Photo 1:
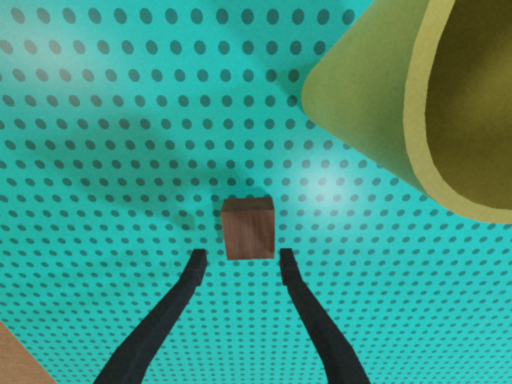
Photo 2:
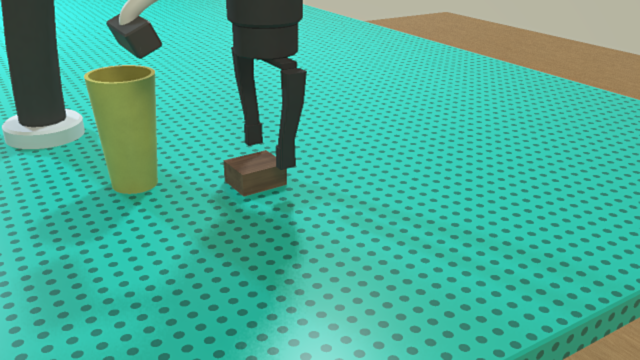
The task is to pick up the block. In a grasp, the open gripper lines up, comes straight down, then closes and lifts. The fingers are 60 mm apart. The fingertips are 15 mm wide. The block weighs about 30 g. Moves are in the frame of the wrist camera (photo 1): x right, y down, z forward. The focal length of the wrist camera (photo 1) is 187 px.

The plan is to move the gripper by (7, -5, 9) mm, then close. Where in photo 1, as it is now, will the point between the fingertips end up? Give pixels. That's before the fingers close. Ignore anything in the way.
(251, 247)

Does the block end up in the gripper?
Yes

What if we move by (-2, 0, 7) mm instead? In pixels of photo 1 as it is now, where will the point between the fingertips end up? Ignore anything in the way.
(241, 253)
